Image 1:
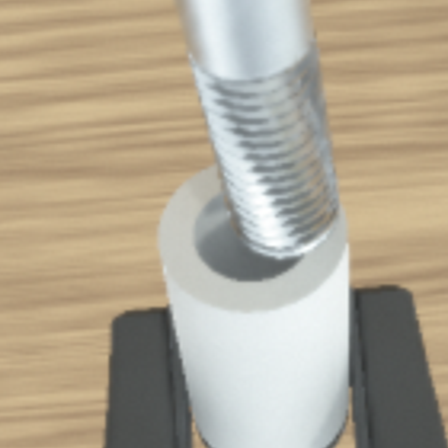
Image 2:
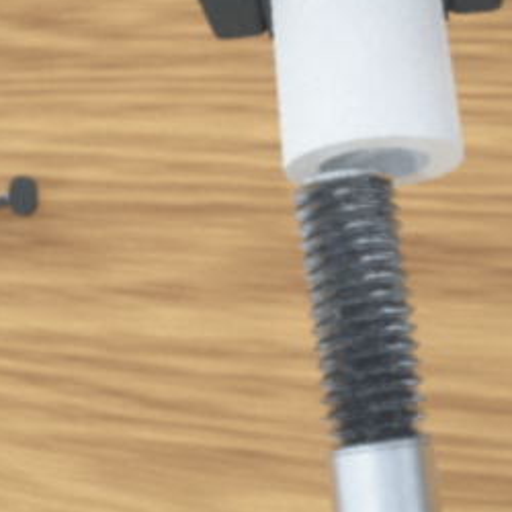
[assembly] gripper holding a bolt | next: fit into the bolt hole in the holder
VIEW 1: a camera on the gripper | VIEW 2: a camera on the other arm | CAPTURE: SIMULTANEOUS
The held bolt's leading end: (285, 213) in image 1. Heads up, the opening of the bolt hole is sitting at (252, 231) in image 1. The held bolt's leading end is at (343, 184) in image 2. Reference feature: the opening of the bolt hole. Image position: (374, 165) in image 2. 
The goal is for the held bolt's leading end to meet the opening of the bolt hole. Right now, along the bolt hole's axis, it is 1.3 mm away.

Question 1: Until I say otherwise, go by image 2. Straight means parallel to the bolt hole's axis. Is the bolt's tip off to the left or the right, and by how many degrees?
The left, 3°
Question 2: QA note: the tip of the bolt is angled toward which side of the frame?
Left
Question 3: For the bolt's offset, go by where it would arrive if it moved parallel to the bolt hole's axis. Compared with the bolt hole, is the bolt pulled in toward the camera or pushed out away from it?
Pushed out
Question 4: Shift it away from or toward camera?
Toward
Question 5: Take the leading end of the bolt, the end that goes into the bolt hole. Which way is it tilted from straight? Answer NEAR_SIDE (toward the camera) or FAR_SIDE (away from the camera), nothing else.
FAR_SIDE
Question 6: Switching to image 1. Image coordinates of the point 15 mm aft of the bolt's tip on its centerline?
(264, 108)
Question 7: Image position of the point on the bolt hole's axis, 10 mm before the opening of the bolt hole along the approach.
(244, 162)
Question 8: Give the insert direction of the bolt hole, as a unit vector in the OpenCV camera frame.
[0.23, 0.54, 0.81]
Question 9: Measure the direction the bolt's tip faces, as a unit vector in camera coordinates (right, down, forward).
[0.29, 0.50, 0.81]
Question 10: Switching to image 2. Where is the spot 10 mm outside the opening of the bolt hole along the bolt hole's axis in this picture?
(384, 270)
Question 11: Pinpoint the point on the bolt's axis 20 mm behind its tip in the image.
(372, 395)
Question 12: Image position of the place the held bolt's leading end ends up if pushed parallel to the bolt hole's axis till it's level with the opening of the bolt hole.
(342, 171)
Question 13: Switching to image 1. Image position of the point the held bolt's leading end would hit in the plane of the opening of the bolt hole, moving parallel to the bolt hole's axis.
(285, 221)
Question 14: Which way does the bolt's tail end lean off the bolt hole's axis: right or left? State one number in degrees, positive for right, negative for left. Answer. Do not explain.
-3
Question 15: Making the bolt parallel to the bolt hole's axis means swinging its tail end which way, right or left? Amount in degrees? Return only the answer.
3 deg right
